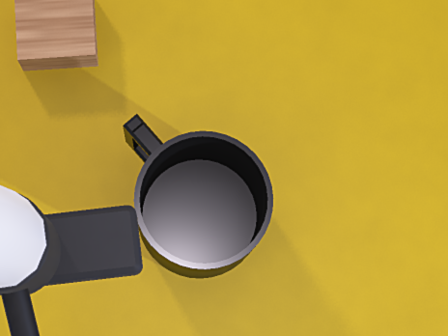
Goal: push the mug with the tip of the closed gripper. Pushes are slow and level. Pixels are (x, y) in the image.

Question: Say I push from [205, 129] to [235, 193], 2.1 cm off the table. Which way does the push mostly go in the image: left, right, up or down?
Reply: down

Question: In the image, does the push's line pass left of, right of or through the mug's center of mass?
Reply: Right of it

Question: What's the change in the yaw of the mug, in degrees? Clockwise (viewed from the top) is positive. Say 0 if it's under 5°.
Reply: 18
